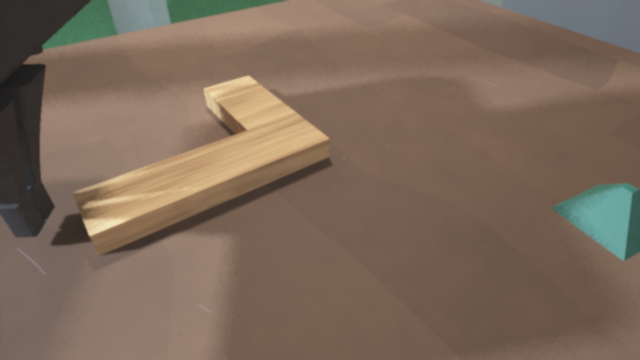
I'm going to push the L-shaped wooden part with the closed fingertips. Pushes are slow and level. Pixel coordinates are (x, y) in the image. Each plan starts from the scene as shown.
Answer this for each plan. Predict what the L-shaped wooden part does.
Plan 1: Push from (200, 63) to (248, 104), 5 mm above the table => It slides, and turns clockwise by about 10° (seen from above).
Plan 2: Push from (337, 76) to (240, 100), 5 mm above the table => It slides, and turns counterclockwise by about 15° (seen from above).
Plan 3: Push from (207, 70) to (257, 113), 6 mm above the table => It slides, and turns clockwise by about 20° (seen from above).
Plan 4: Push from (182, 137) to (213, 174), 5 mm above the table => It slides, and turns counterclockwise by about 20° (seen from above).
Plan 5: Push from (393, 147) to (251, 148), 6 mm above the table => It slides along with almost no turn.
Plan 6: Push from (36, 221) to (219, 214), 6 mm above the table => It slides, and turns counterclockwise by about 30° (seen from above).
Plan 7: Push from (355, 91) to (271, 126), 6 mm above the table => It slides along with almost no turn.
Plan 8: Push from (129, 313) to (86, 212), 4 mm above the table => It slides, and turns clockwise by about 20° (seen from above).
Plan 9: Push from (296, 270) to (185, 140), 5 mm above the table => It slides, and turns clockwise by about 35° (seen from above).
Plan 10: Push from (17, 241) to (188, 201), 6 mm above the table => It slides, and turns counterclockwise by about 15° (seen from above).
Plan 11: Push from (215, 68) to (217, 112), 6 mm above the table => It slides along with almost no turn.
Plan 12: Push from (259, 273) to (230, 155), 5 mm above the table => It slides along with almost no turn.
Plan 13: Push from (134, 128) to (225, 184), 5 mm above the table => It slides, and turns counterclockwise by about 30° (seen from above).
